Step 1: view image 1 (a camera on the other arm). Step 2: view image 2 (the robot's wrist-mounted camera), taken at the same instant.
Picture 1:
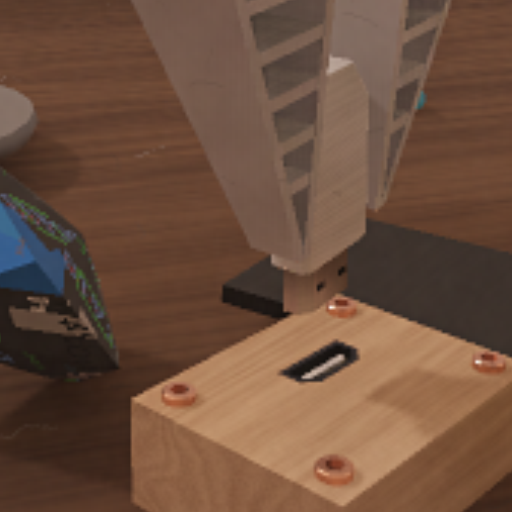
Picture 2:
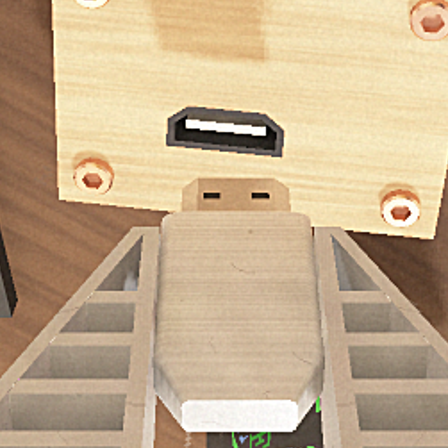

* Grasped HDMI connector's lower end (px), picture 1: (319, 296)
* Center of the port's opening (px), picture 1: (324, 363)
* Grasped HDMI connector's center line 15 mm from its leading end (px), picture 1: (319, 216)
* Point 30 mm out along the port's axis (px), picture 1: (334, 201)
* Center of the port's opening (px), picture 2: (225, 130)
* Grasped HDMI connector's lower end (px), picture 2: (235, 190)
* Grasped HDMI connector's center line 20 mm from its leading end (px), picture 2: (237, 291)
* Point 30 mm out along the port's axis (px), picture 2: (199, 269)
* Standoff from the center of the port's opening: 13.8 mm
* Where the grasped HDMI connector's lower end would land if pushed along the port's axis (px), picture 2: (245, 131)
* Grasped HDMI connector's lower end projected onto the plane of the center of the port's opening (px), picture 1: (315, 369)
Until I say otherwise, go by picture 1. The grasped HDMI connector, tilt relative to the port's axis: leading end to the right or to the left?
Right
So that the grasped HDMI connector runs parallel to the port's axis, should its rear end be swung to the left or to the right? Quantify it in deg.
3 degrees right
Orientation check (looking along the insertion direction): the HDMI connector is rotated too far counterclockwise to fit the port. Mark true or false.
True
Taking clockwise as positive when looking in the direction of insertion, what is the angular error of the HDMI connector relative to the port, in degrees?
-3°
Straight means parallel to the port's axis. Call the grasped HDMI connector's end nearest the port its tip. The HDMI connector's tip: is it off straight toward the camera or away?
Away, by 5°.
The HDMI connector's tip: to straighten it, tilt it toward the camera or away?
Toward, by 5°.
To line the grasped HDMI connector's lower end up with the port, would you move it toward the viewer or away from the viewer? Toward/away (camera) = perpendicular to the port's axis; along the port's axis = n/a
Away
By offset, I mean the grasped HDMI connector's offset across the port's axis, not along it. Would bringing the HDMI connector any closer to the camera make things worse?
Yes
